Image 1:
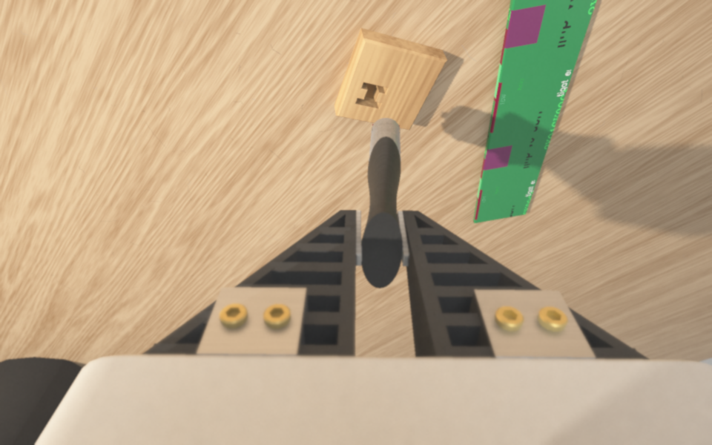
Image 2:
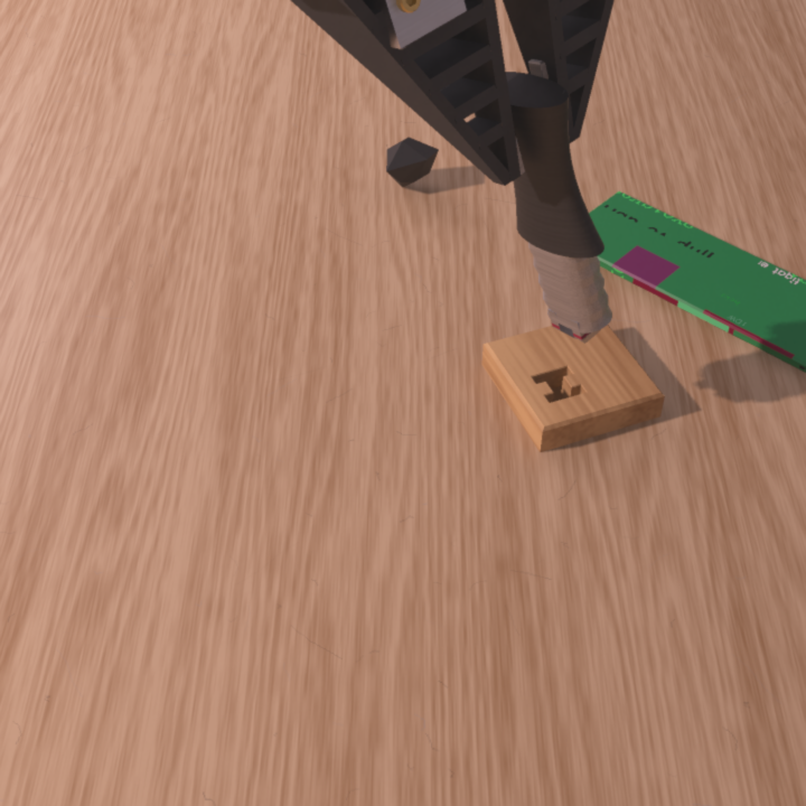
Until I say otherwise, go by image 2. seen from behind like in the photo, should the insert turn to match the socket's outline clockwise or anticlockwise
clockwise
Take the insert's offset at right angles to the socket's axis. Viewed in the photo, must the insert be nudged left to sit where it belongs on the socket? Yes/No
Yes
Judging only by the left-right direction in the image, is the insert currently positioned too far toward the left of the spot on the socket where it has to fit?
No
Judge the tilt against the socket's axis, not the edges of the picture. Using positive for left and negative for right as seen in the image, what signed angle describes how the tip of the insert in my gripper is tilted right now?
-17°
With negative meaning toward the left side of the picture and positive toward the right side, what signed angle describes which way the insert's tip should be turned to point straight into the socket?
-17°
